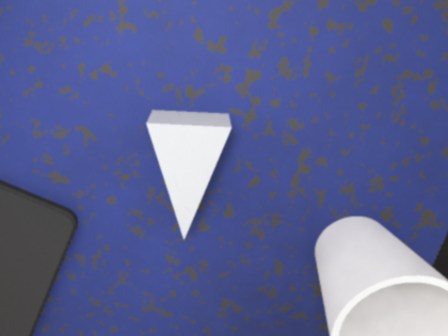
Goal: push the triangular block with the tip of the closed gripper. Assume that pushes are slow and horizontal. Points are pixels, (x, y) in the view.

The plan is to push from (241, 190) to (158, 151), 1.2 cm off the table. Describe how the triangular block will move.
It slides, and turns clockwise by about 55° (seen from above).
